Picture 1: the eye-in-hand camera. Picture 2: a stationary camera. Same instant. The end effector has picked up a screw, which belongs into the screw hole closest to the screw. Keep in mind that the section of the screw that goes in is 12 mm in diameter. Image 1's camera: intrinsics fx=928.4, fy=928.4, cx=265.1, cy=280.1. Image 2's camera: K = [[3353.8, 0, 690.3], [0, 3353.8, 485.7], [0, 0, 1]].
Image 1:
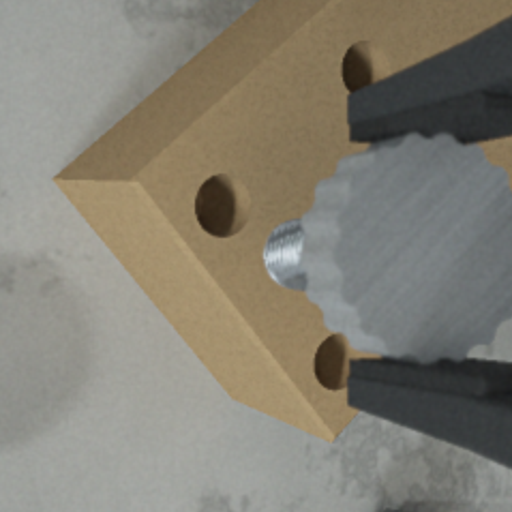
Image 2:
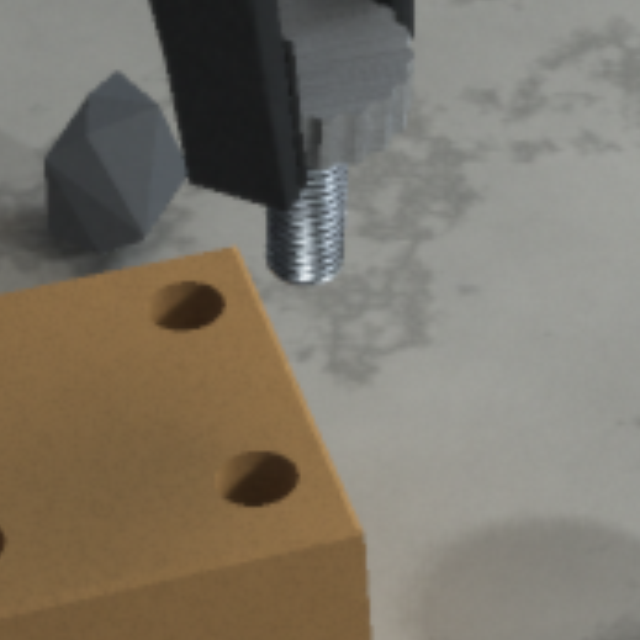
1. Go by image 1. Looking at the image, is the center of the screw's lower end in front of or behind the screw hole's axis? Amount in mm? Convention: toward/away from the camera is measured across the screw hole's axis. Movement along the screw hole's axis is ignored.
7.1 mm in front
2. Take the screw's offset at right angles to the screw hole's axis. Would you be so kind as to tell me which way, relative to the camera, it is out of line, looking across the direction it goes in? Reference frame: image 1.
Toward the camera
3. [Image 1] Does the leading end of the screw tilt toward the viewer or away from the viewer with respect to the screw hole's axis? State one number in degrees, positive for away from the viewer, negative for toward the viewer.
9
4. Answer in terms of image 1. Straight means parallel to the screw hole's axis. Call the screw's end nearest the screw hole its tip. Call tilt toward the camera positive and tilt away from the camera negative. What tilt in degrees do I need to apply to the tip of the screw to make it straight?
+9°
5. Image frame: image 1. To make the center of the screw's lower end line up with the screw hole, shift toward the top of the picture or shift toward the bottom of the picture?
Up
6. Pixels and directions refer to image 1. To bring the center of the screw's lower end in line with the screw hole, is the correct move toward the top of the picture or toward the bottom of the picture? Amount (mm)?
7.5 mm up
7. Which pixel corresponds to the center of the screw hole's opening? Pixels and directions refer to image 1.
(223,205)
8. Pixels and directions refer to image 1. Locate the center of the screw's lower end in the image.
(295,254)
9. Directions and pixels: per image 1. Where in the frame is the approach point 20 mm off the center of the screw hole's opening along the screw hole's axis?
(273,209)
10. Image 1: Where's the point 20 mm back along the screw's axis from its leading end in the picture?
(351,252)
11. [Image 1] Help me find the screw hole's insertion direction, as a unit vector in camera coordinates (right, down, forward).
[-0.51, -0.10, 0.85]
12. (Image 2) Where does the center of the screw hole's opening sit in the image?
(256,478)
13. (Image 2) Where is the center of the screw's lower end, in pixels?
(304,260)
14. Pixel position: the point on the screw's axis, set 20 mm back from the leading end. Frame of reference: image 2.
(307,164)
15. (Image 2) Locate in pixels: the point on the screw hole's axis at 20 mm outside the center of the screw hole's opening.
(247,379)
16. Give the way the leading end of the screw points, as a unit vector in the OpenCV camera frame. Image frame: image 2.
[-0.11, 0.65, 0.76]
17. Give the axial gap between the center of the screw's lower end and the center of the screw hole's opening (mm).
40.3
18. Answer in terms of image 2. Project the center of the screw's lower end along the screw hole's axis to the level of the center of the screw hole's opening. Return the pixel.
(320,464)
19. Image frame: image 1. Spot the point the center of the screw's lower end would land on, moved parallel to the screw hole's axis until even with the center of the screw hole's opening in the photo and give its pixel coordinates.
(188,238)
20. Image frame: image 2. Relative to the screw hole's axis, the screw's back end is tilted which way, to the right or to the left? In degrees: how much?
4 degrees right
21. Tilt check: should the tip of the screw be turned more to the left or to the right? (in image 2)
right
